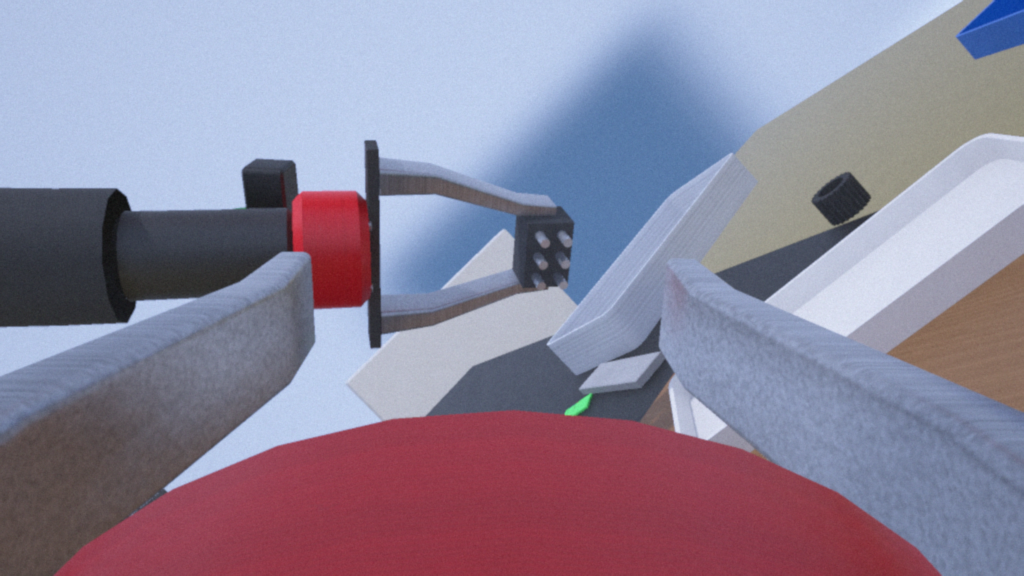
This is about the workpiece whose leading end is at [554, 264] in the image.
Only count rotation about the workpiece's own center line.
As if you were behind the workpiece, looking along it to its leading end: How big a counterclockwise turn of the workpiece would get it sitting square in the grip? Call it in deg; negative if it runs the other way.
0
